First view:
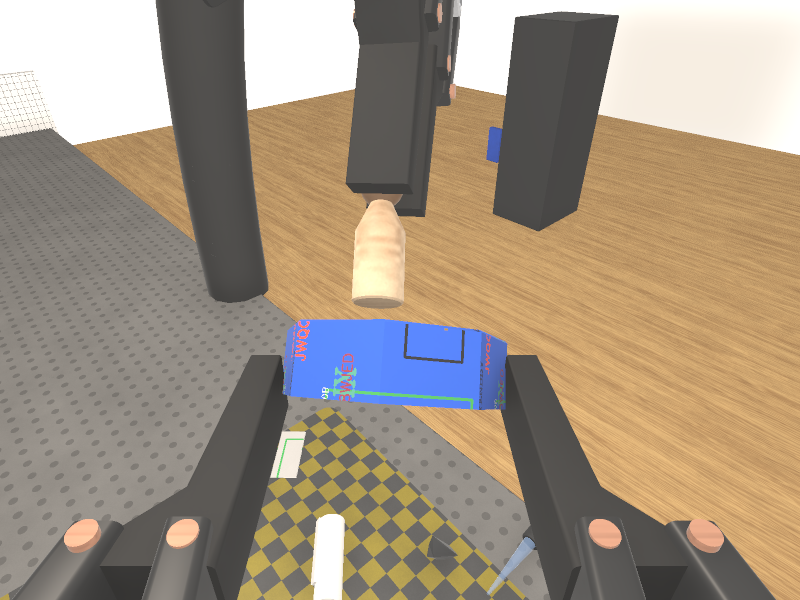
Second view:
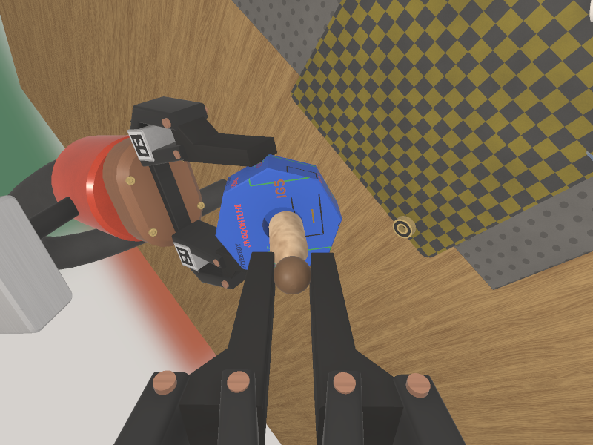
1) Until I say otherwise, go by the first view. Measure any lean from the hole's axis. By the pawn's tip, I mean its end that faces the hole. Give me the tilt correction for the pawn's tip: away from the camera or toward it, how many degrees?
Away from the camera, 3°
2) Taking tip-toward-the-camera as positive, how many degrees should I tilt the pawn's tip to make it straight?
-3 degrees
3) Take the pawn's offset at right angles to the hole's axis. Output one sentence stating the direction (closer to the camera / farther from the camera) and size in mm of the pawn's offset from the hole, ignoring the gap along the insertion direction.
The pawn is 2.2 mm farther from the camera.
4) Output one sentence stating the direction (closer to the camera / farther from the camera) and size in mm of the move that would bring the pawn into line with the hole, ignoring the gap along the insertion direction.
Move it 2.2 mm closer to the camera.
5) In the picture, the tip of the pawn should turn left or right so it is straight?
left
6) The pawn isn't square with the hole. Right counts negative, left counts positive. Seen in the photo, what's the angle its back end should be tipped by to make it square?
-2°
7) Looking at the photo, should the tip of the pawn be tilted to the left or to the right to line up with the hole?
To the left.
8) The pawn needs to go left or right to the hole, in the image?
Right
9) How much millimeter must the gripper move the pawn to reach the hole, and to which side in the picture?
4.1 mm to the right
